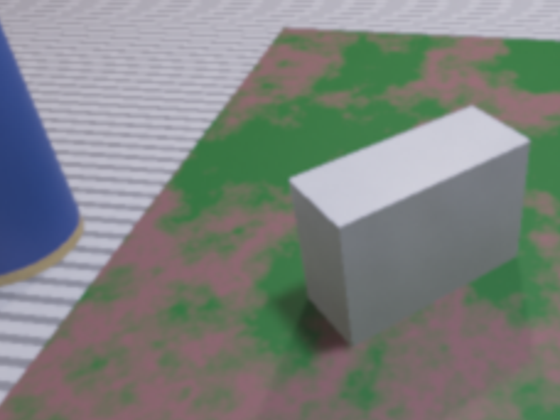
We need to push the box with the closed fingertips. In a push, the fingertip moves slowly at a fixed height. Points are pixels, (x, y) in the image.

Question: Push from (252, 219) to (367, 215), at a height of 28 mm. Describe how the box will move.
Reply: It slides, and turns counterclockwise by about 10° (seen from above).
